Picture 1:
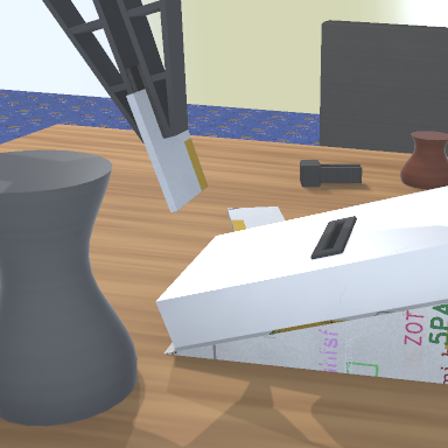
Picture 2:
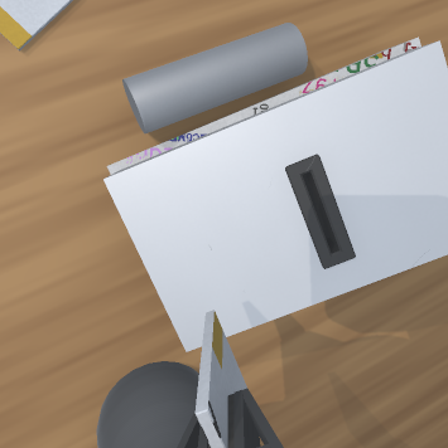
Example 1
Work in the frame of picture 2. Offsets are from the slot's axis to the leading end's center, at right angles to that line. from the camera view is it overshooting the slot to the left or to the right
to the left
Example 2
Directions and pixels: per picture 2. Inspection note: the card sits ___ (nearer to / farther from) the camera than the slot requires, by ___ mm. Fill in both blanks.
Farther from, 18.6 mm
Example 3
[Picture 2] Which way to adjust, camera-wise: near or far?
Near.
